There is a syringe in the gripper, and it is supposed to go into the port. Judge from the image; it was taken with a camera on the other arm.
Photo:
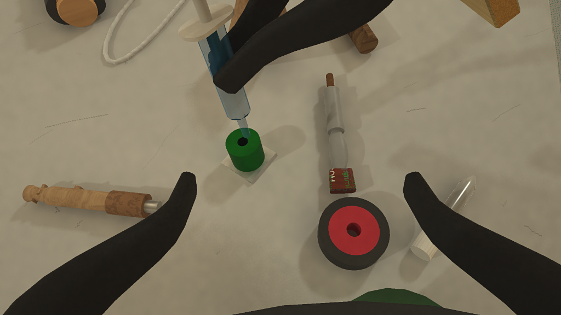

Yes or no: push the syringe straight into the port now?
No. Swing the syringe's rear end 7 degrees closer to the camera, pivoting on its tip. Move the syringe 3.1 mm left and 7.2 mm farther from the camera. Then push it straight in.

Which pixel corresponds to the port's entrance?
x=242, y=141

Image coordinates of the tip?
x=246, y=135

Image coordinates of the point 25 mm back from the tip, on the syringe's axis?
x=233, y=97

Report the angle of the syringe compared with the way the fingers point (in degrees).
58

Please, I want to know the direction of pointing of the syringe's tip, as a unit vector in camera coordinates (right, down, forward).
[0.16, 0.61, 0.77]

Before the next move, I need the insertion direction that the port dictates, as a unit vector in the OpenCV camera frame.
[0.11, 0.53, 0.84]

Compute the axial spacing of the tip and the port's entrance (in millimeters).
13.3

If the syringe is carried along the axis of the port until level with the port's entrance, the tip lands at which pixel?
x=251, y=150

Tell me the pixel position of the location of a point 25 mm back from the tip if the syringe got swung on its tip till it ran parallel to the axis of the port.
x=235, y=101

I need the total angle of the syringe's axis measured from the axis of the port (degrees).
7
